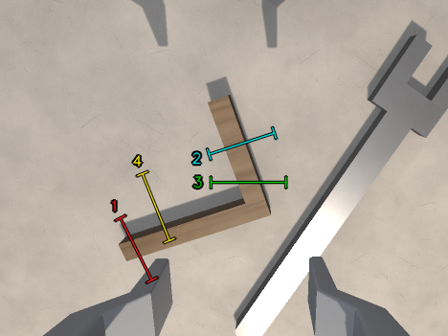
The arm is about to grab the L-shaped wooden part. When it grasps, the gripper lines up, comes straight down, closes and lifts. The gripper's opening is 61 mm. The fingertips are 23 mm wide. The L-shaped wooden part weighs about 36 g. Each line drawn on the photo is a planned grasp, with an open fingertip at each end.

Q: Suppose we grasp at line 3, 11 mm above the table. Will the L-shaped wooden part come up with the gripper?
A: Yes
